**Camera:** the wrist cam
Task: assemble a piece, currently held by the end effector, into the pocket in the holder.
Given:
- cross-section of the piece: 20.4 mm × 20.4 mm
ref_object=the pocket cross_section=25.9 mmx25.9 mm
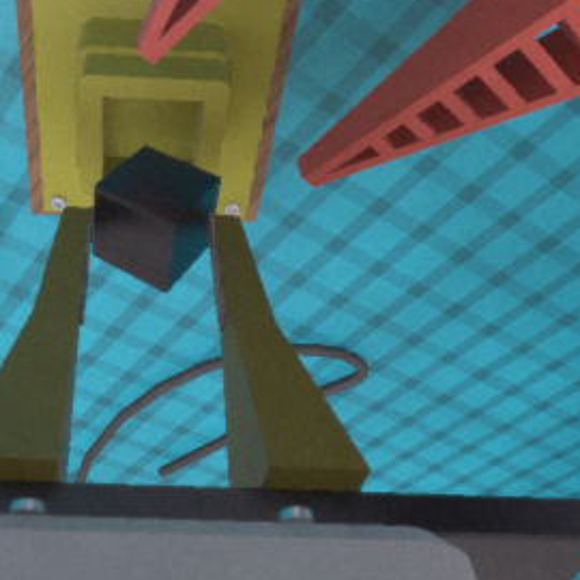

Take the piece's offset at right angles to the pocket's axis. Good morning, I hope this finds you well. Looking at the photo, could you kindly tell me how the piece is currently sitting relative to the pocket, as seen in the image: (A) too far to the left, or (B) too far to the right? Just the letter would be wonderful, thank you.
B
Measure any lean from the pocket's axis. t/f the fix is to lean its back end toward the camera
false
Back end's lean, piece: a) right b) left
b
